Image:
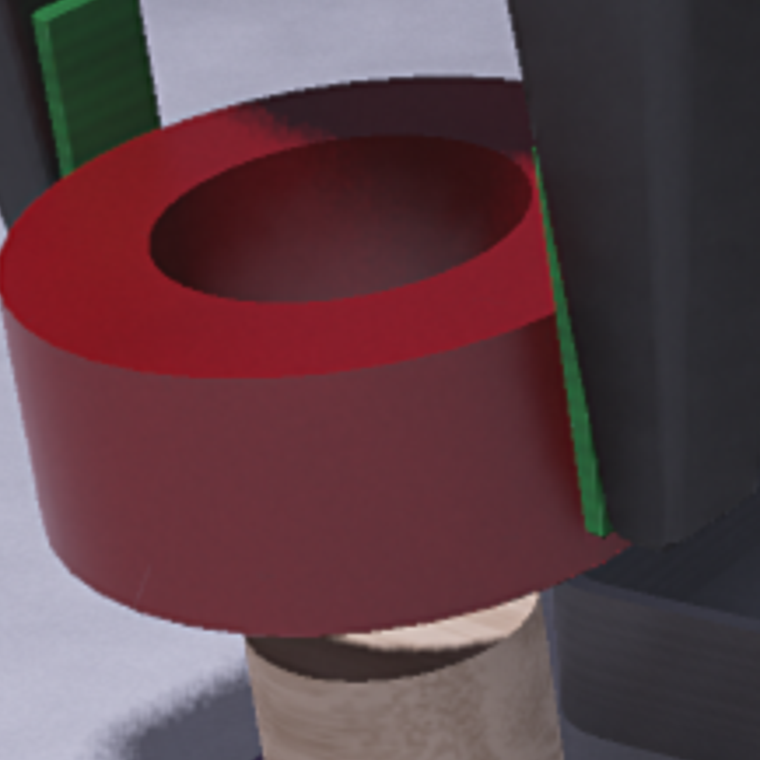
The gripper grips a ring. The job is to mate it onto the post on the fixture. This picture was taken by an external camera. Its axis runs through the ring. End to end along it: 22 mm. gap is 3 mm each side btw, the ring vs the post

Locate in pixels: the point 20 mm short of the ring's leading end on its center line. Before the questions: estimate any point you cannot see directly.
(342, 232)
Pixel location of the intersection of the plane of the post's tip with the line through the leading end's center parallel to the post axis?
(401, 600)
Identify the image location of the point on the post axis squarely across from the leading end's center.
(366, 459)
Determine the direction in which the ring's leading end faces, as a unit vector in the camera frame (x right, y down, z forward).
[0.14, 0.93, 0.34]
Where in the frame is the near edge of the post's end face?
(401, 678)
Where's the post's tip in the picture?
(389, 601)
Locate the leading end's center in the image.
(378, 458)
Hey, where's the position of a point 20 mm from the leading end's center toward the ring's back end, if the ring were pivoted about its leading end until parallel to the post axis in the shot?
(342, 232)
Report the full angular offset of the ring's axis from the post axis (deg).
0 degrees
